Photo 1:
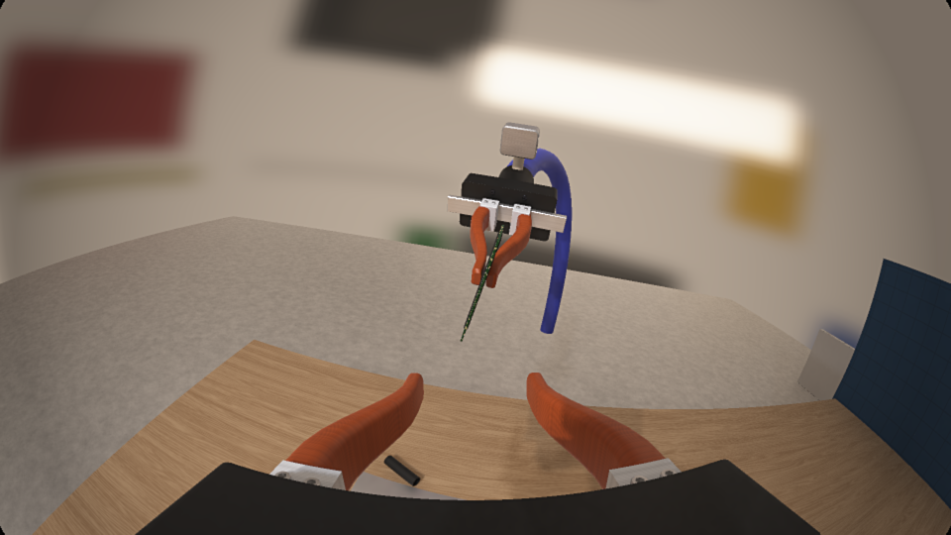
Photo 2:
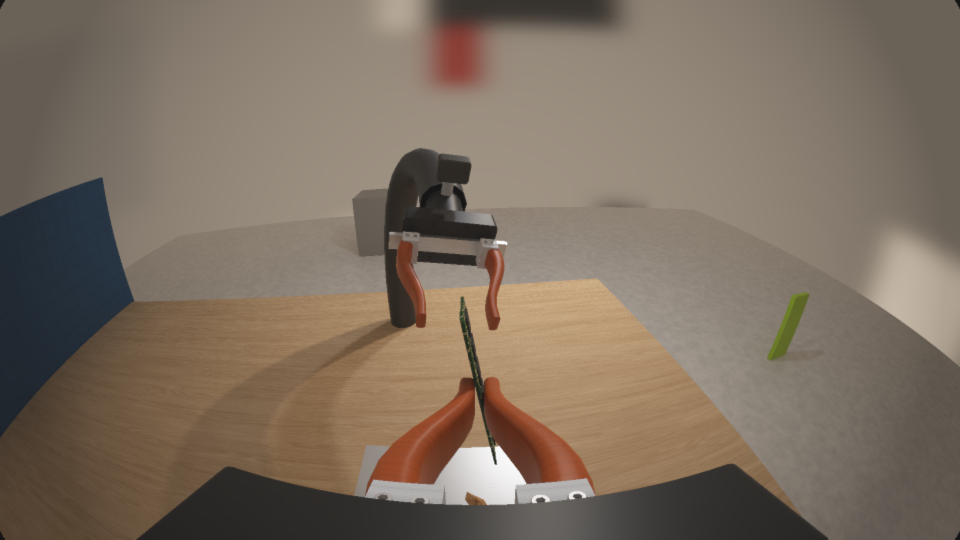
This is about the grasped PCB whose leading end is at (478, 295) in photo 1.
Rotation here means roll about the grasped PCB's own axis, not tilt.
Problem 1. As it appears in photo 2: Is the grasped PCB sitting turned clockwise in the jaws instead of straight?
no

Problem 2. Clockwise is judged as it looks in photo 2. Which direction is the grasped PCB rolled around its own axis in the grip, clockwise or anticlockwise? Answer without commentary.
anticlockwise

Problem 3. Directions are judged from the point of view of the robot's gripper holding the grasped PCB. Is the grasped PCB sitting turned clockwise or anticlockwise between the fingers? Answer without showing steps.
anticlockwise

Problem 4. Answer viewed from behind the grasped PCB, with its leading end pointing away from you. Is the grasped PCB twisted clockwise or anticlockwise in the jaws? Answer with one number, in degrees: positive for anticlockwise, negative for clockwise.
10.5
